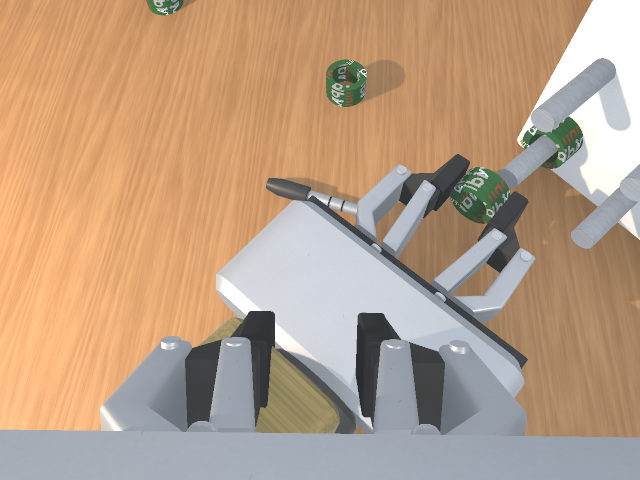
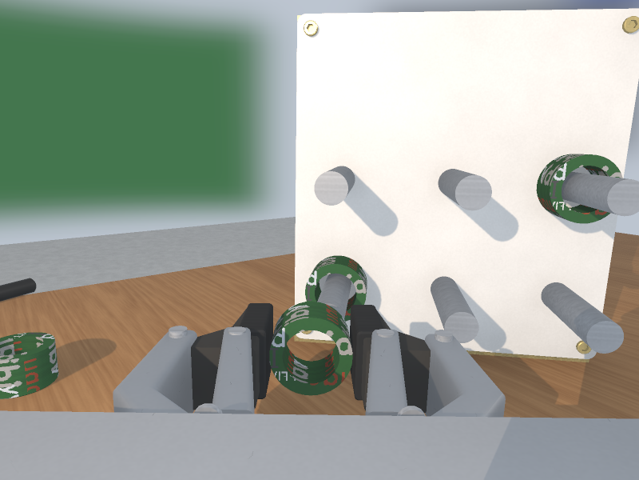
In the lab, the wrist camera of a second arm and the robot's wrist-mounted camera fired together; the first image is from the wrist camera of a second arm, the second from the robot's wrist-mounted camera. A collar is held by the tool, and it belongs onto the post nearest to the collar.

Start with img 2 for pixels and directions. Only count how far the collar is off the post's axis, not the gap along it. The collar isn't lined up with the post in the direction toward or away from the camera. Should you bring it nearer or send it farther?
Nearer
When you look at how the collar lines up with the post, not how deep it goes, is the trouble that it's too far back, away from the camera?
Yes
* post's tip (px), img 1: (508, 178)
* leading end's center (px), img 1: (488, 185)
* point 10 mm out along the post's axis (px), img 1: (494, 189)
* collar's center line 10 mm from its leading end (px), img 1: (476, 199)
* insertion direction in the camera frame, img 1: [0.76, -0.59, 0.27]
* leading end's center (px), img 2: (311, 337)
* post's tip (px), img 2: (327, 318)
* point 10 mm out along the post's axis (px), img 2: (324, 330)
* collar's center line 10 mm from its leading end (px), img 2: (311, 350)
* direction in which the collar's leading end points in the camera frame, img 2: [-0.01, -0.20, 0.98]
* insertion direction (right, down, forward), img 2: [0.13, -0.20, 0.97]
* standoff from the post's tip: 8.5 mm
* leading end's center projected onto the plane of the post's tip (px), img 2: (315, 327)
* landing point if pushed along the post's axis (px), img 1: (499, 176)
